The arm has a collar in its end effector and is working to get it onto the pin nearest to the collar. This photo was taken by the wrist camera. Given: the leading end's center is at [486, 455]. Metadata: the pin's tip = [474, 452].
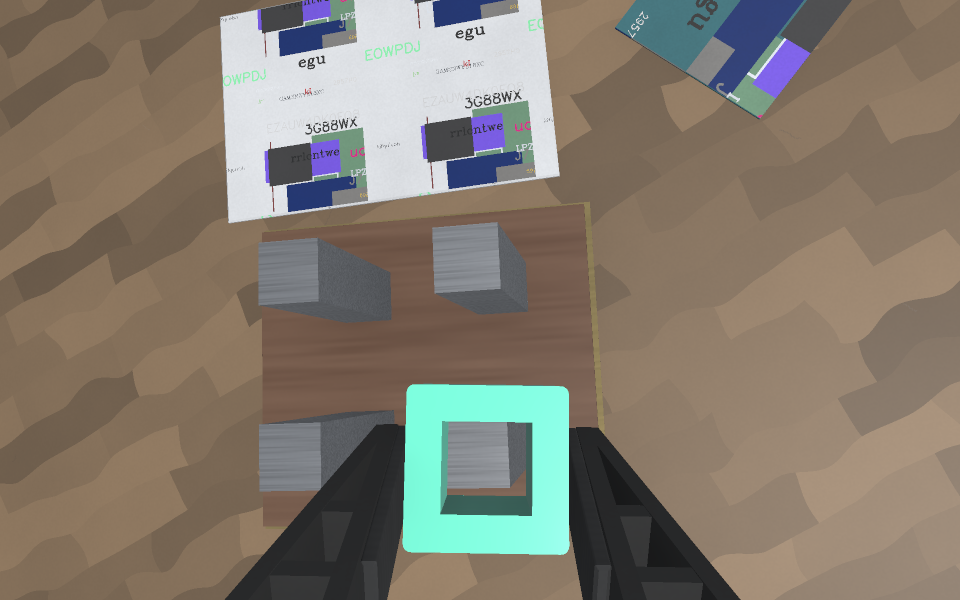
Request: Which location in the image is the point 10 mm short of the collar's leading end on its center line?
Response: [486, 461]
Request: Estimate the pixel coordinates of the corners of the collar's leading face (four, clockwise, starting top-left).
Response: [418, 383], [557, 385], [557, 529], [414, 527]
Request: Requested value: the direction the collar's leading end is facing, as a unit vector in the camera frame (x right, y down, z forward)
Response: [0.01, 0.12, 0.99]
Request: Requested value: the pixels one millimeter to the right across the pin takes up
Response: 4.5
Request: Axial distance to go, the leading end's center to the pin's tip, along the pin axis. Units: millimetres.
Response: Can't tell exactly from nearly end-on: roughly 1 to 17 mm. A look from the side would help.
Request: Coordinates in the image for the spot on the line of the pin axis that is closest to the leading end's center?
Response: [464, 458]
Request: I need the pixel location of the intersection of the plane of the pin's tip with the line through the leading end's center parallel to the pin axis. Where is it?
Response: [494, 449]
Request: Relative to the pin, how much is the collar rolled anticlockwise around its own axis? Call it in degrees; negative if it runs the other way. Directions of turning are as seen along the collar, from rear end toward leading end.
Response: -3
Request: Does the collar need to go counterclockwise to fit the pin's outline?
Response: Yes
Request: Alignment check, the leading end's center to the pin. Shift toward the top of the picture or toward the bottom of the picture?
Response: down
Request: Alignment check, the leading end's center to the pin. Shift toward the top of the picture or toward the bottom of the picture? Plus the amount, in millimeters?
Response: 0.7 mm down
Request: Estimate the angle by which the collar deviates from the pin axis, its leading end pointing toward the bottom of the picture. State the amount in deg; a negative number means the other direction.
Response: 0
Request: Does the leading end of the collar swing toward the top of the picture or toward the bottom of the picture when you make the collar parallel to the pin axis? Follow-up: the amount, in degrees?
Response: 0°
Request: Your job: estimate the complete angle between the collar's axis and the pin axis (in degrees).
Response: 10
